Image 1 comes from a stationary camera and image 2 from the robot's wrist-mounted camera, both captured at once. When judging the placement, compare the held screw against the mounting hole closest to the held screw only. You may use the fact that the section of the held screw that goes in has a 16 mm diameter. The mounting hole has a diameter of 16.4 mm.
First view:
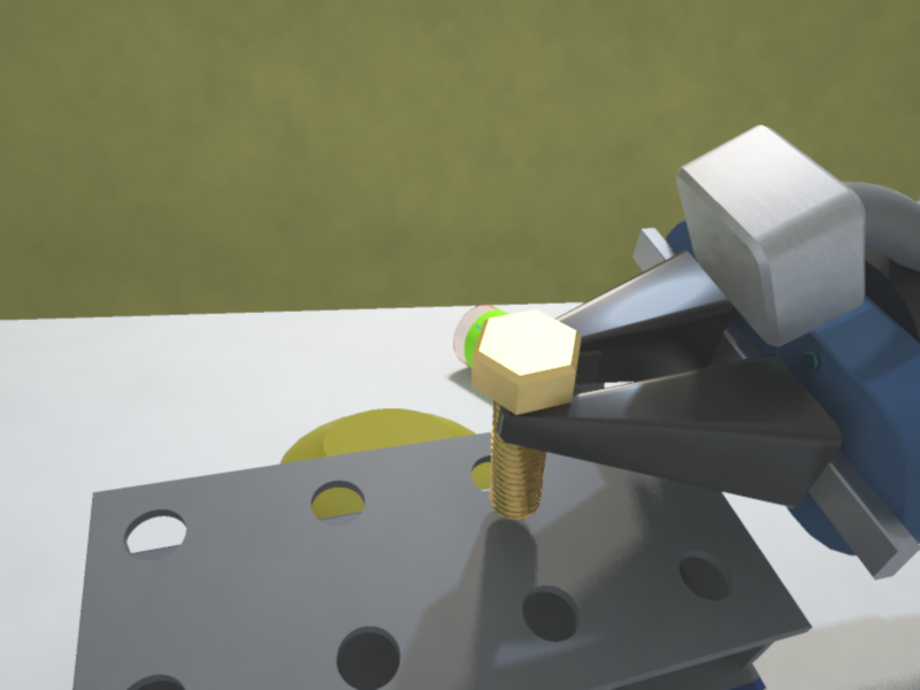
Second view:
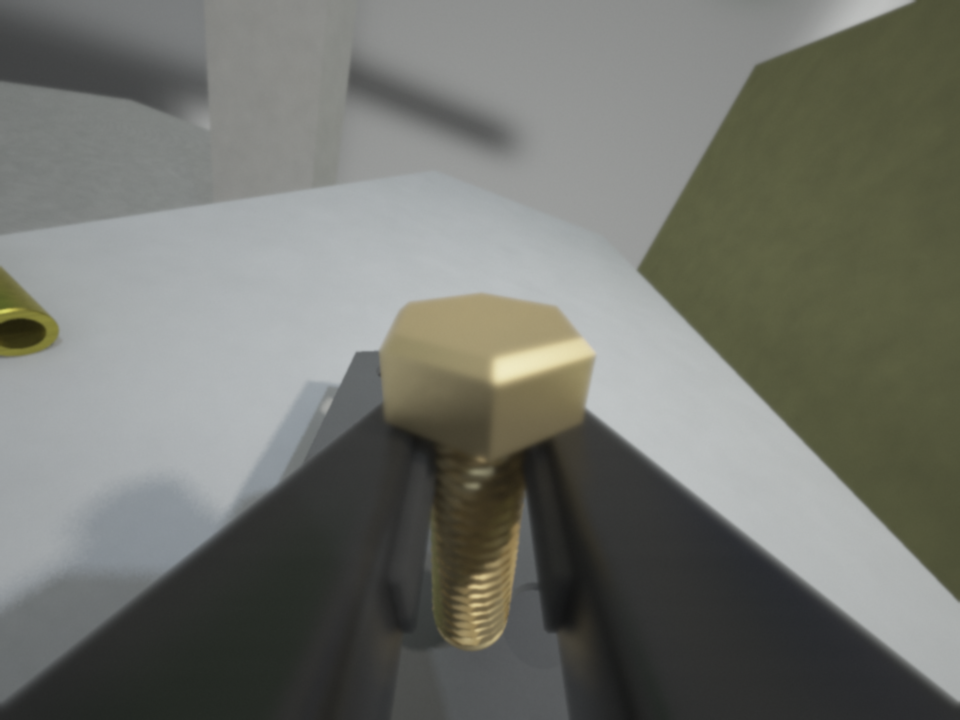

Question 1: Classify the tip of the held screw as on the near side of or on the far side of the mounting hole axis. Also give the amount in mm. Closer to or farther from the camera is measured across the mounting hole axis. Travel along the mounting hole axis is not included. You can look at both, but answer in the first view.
near side, 12.4 mm
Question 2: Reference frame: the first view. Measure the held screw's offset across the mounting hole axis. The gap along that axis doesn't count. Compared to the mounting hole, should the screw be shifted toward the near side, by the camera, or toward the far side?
Toward the far side, 12.4 mm.
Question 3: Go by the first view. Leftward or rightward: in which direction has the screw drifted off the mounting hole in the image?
Rightward
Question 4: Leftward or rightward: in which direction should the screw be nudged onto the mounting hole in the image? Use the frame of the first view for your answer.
Leftward
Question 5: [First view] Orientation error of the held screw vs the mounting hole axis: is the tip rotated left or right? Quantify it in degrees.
right, 8°
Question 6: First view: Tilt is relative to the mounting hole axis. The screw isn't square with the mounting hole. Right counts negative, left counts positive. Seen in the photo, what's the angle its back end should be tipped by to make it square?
-8°
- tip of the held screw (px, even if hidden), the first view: (514, 499)
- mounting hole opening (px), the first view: (495, 475)
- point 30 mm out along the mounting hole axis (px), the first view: (512, 414)
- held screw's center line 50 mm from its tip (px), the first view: (524, 381)
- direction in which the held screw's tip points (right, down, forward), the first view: [0.00, 0.76, 0.65]
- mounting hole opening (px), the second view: (538, 621)
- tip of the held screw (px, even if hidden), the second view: (471, 609)
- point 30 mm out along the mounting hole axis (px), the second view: (550, 545)
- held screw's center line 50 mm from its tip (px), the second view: (481, 407)
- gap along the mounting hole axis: 7.4 mm
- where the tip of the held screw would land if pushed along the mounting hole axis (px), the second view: (472, 624)
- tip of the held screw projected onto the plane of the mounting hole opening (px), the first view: (510, 513)
